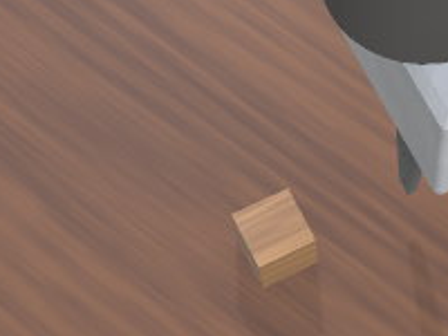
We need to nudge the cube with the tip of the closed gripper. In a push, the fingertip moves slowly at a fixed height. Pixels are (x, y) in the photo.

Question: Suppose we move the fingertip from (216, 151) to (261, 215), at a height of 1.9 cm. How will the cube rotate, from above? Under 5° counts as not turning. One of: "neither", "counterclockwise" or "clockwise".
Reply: neither
